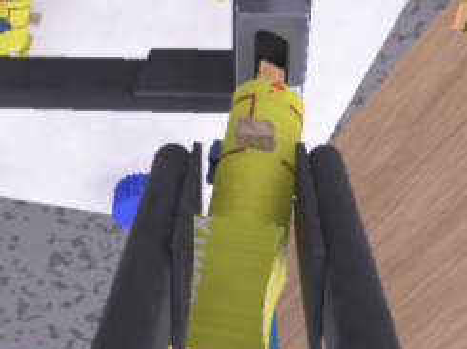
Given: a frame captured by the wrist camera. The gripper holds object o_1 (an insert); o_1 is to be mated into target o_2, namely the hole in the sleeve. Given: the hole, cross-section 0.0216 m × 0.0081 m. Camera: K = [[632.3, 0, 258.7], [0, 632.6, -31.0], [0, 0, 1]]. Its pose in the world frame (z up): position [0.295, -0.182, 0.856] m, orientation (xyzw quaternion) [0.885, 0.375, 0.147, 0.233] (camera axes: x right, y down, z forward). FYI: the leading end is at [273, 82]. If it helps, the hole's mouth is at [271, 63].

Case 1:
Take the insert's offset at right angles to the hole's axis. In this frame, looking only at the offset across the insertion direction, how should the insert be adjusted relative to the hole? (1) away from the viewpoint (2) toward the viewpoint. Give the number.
2
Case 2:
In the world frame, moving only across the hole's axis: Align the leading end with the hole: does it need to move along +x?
No
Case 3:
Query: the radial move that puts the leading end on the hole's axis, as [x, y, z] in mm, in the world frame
[-1.7, 0.9, 0.0]
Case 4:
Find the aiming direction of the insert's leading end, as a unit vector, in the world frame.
[-0.02, 0.36, -0.93]
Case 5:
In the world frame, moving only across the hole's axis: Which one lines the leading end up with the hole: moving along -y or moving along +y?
+y
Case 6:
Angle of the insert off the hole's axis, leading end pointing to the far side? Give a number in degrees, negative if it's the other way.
-14
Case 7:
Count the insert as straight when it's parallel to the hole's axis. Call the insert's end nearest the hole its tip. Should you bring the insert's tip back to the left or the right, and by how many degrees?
The left, 10°
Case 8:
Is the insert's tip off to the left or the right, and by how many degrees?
The right, 10°
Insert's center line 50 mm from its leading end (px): [236, 287]
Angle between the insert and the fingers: 38°
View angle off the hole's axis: 41°
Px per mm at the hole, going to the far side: 2.9
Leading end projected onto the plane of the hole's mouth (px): [272, 69]
